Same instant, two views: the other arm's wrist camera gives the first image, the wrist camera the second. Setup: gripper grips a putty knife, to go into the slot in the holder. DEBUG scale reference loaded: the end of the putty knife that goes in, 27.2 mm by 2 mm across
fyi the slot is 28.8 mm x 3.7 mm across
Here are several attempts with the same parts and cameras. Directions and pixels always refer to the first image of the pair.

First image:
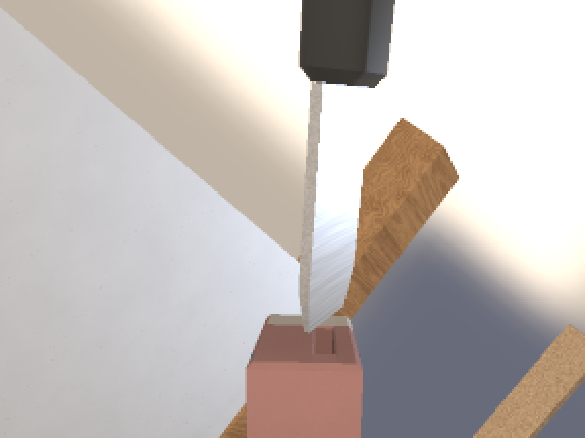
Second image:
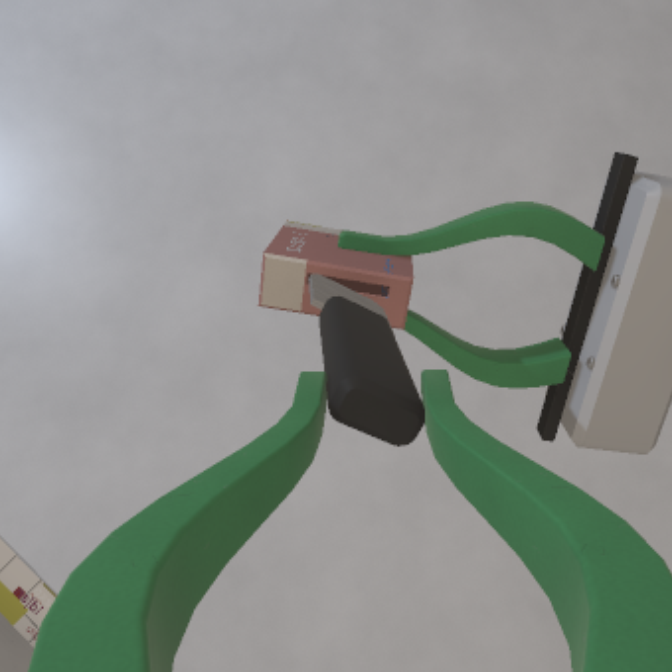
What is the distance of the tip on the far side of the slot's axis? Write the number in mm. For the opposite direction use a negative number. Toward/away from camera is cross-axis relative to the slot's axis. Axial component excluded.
0.7
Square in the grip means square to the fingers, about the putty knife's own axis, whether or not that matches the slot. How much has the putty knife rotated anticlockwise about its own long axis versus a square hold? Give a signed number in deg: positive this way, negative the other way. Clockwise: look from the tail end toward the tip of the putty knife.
-28.5
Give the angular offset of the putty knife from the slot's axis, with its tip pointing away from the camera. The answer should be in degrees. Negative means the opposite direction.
7.2
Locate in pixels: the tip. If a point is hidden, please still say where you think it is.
x=324, y=318
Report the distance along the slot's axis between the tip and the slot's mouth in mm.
3.9 mm

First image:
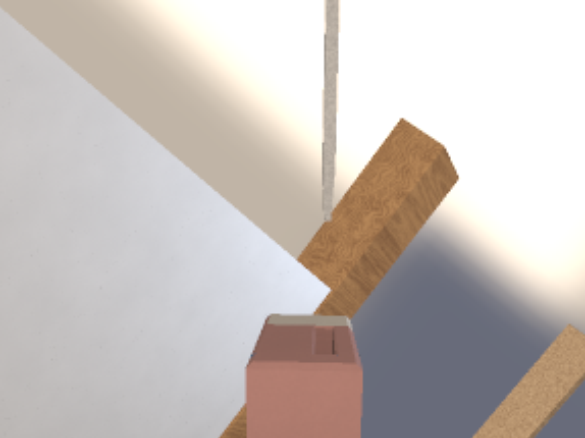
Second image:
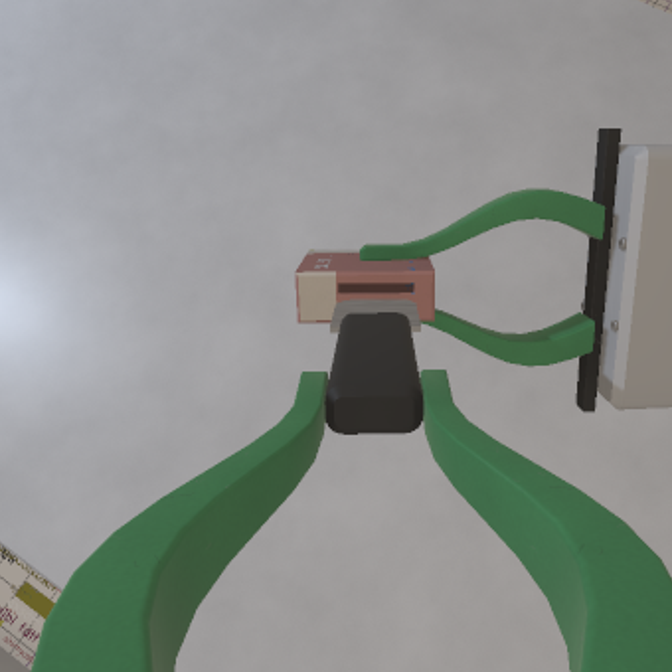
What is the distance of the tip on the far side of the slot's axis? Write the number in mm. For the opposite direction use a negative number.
0.0
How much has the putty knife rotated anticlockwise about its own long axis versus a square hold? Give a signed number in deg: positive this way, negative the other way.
0.0
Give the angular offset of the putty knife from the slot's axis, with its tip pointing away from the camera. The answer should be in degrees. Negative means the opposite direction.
0.0
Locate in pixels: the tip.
x=327, y=218
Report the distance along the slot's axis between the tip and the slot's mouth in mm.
21.9 mm

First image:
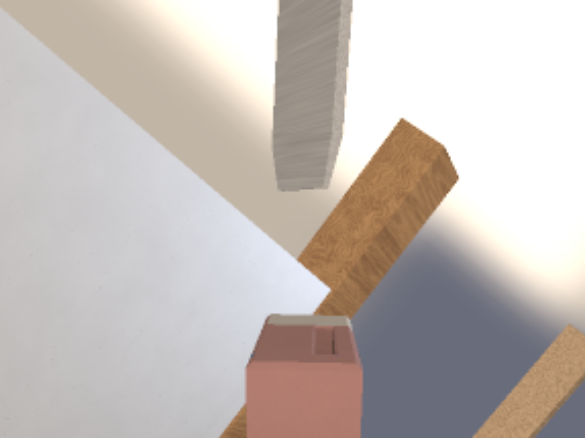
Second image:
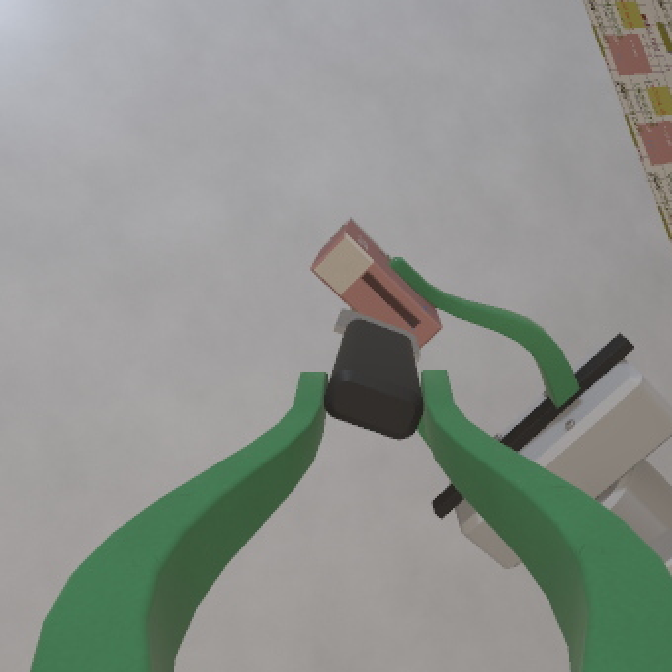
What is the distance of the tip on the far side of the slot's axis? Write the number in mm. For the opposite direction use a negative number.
2.3
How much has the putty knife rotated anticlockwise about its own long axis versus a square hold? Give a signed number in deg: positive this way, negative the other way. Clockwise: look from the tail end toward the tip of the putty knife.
-20.8
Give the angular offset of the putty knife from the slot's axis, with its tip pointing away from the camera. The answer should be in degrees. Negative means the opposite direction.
-3.5
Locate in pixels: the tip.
x=301, y=189
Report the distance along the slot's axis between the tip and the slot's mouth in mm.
26.8 mm
